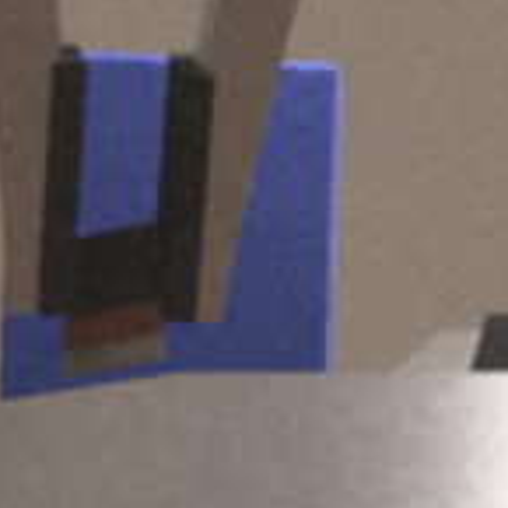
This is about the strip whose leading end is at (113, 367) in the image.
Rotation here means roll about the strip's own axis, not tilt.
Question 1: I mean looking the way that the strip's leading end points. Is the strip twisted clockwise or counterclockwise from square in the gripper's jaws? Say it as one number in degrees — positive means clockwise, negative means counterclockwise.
24
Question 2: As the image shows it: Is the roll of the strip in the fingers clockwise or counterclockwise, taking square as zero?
counterclockwise
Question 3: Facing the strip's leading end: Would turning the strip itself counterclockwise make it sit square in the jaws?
no
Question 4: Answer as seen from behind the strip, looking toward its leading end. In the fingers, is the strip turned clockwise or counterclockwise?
clockwise
